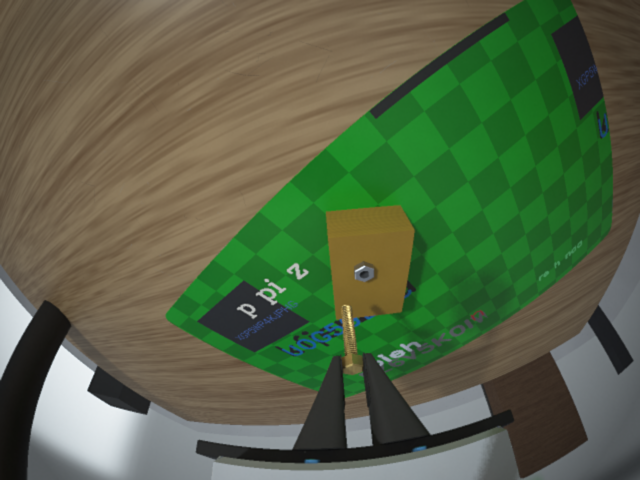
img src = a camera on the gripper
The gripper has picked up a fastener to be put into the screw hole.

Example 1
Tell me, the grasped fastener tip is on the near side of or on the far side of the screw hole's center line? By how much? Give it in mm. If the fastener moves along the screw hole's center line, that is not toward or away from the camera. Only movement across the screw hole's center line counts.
1 mm to the far side
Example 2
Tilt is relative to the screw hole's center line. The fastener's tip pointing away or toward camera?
away
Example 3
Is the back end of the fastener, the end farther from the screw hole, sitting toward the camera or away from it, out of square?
Toward the camera
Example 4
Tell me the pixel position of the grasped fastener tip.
(346, 307)
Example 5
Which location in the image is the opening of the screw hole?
(364, 274)
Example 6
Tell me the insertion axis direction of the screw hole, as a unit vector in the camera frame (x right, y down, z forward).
[-0.02, -0.58, 0.81]
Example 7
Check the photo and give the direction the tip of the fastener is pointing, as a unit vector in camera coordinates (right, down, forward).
[0.00, -0.54, 0.84]
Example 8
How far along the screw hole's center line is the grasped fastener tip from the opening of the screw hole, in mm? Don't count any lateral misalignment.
22 mm
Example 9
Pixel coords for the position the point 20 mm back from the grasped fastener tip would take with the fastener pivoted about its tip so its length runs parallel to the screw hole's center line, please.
(350, 338)
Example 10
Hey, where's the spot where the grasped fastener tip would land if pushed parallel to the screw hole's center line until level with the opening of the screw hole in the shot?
(343, 279)
